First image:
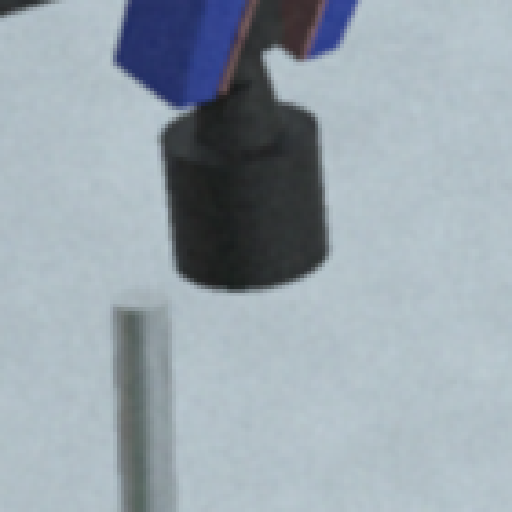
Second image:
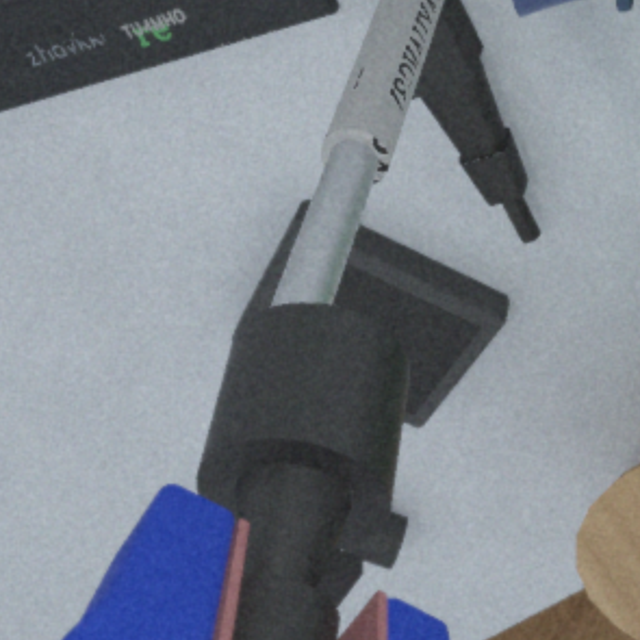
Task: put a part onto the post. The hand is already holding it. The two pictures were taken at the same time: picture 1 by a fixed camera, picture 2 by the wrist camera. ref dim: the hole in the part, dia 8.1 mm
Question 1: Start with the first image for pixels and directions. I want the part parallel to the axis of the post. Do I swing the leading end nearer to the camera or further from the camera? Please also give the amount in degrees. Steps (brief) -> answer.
If it were straight, the part would be seen about 68° from end-on
It's seen about 64° from end-on
Its tail end leans 68 - 64 = 4° nearer to the camera, so its leading end points further from the camera
=> nearer, 4°
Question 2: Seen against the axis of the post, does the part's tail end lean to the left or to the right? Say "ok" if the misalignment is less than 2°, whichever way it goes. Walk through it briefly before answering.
Leading end at (252, 257)
20 mm back along its center line: (237, 114)
If it were straight, that would be at (248, 109)
The difference has a component of 11.1 px to the left
At about 8.24 px/mm, that's 11.1 / 8.24 = 1.3 mm
Its tail end leans asin(1.3 / 20) = 4° that way, so its leading end points to the right
=> left
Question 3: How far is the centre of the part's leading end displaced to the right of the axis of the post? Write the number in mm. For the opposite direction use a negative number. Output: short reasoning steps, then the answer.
Leading end at (252, 257), post at (140, 298)
Gap along the axis ≈ 10.1 mm
Pushed straight on, it lands at (254, 330)
Its miss has a component of 112.7 px to the right
Scale that way ≈ 8.0 px/mm
Offset = 112.7 / 8.0 = 14.1 mm
=> 14.1
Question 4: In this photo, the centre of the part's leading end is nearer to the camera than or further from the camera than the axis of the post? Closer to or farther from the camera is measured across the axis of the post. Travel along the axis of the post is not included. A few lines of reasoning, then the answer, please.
The first image: leading end at (252, 257), post at (140, 298)
The second image: leading end at (320, 362), post at (273, 384)
Let g be the gap along the axis, d the offset away from the first image's camera, and s the offset to the right in the first image
s ≈ 14.1 mm
In the first image it looks 4.5 mm out along the axis: 0.92 g + 0.39 d - 0.01 s = 4.5
In the second image it looks 4.0 mm across the axis (right is positive): -0.88 d - 0.47 s = 4.0
Solving: g = 10.2 mm, d = -12.1 mm
=> nearer
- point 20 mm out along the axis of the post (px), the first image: (135, 154)
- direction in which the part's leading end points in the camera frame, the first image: [-0.01, 0.91, 0.42]
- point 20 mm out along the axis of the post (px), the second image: (226, 511)
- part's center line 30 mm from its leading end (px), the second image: (270, 608)
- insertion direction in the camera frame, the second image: [0.21, -0.72, 0.66]
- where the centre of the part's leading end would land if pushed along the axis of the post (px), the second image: (341, 299)
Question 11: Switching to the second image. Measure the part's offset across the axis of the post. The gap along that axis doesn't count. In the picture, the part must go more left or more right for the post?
More left
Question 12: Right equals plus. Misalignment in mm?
4.4 mm
